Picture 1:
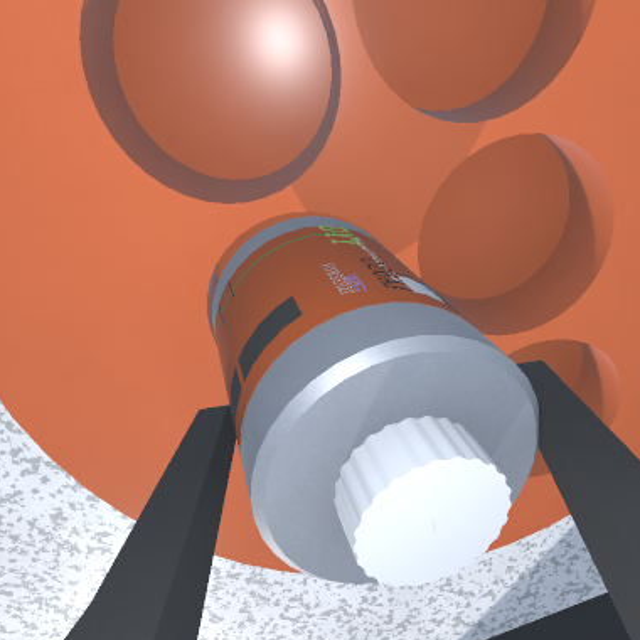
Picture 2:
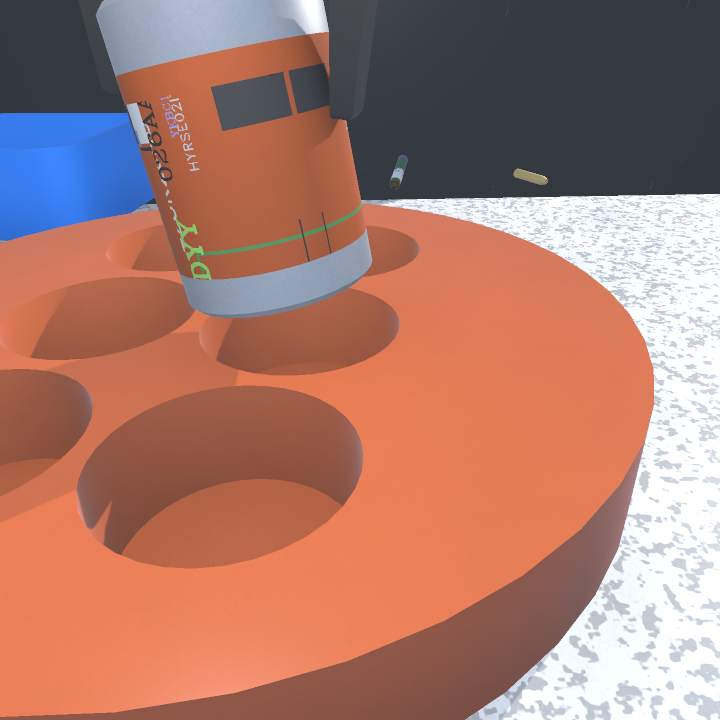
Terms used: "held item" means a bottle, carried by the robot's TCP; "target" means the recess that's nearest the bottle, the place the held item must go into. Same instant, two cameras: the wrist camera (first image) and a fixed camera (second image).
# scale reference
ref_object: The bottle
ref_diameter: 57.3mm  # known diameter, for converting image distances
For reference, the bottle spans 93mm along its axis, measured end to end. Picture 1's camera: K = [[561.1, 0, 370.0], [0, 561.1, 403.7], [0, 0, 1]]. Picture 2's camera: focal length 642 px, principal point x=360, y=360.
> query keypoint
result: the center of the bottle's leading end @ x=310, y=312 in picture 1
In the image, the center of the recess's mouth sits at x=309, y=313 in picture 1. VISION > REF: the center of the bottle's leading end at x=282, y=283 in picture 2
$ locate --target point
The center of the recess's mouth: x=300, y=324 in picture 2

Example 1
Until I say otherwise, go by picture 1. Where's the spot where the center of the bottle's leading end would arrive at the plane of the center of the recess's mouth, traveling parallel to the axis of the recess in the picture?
x=307, y=290
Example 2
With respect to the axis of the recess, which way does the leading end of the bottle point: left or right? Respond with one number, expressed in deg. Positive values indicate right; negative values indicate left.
-10
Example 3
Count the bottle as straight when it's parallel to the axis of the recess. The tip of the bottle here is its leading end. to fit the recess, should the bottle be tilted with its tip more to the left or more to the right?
right
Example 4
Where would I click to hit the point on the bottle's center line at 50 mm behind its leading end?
x=359, y=396
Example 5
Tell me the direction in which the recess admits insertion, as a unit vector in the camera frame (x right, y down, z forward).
[-0.13, -0.54, 0.83]
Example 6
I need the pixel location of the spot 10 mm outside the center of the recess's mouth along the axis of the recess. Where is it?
x=310, y=325
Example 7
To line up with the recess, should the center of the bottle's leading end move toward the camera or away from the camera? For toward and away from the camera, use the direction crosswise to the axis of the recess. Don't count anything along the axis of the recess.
Away
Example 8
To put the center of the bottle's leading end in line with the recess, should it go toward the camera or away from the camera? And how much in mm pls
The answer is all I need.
Away, 8.1 mm
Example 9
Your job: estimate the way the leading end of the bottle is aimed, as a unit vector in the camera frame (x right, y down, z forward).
[-0.31, -0.52, 0.80]
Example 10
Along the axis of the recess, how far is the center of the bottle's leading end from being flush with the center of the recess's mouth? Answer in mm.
17.9 mm
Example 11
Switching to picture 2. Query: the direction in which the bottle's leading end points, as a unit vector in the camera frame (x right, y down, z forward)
[0.19, 0.89, 0.42]
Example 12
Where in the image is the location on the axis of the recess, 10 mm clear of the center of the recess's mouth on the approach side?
x=297, y=296
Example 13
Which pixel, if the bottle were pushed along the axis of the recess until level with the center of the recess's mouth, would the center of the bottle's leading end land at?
x=287, y=334
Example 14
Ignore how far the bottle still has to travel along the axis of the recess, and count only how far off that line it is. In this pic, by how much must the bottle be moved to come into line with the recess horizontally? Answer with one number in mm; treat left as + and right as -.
-4.5 mm
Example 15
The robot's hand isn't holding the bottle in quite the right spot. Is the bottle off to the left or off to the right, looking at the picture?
It's off to the left.
